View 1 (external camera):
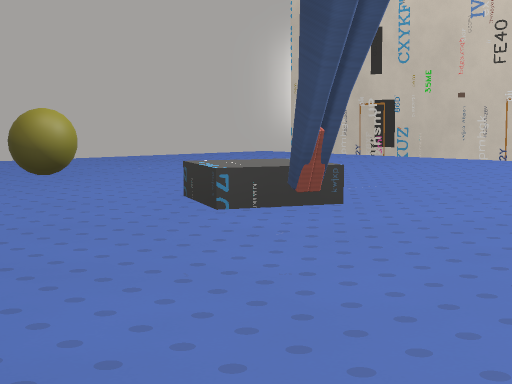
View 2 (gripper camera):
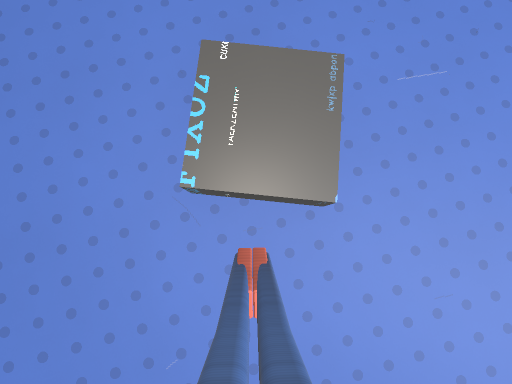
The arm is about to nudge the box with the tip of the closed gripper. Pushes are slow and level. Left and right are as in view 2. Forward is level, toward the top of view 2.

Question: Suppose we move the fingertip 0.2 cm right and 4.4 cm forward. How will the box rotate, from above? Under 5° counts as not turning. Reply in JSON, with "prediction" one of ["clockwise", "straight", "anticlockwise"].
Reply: {"prediction": "straight"}
